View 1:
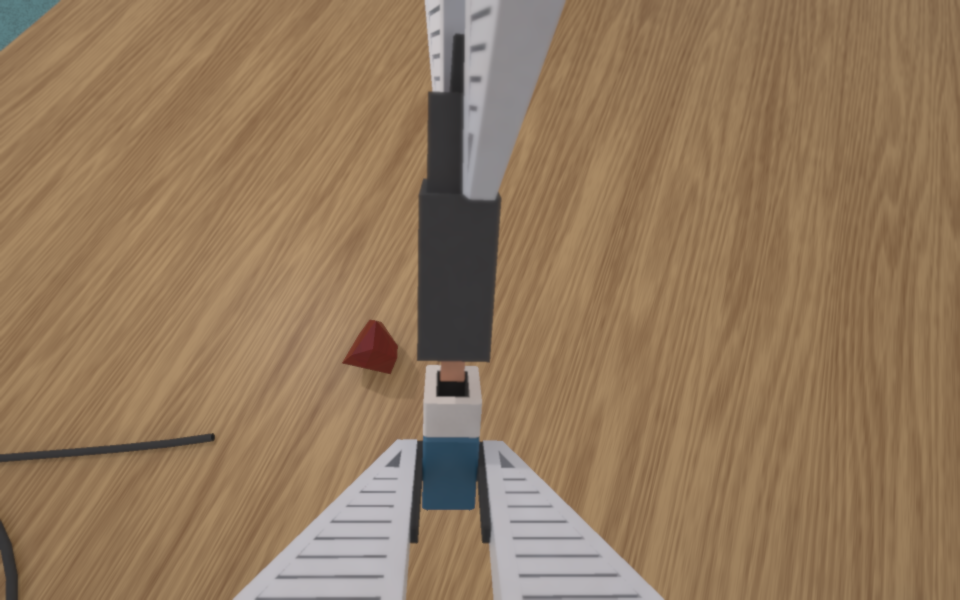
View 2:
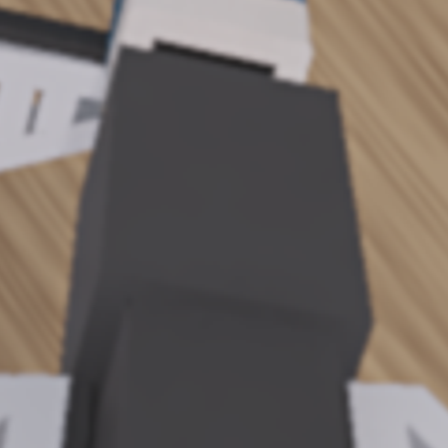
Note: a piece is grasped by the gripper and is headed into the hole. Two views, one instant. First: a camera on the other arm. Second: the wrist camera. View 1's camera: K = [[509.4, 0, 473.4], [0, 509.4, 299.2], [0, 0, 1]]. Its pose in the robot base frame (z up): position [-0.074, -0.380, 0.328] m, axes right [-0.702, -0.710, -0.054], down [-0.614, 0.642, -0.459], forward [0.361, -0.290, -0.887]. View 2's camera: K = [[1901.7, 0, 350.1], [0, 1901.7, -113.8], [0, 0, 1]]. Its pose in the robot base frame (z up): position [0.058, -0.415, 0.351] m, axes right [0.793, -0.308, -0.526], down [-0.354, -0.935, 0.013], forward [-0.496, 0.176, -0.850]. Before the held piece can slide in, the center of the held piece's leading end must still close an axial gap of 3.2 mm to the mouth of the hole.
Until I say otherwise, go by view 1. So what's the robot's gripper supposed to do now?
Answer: It's lined up and straight, so push it straight in.

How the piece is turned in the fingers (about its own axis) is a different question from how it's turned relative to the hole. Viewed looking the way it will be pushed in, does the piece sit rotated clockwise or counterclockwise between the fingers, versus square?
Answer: clockwise

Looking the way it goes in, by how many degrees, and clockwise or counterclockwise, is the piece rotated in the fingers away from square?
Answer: It's rotated 11° clockwise away from square.
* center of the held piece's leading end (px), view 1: (452, 371)
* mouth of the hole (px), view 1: (452, 383)
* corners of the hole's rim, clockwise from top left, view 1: (438, 371), (465, 372), (467, 396), (438, 395)
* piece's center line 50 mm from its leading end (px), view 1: (461, 139)
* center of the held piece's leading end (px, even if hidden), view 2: (206, 102)
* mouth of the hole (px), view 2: (205, 88)
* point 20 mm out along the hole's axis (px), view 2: (205, 205)
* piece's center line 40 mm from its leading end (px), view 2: (210, 382)
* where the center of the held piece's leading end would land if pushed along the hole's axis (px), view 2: (206, 86)
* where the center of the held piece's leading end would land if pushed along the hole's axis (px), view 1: (451, 383)
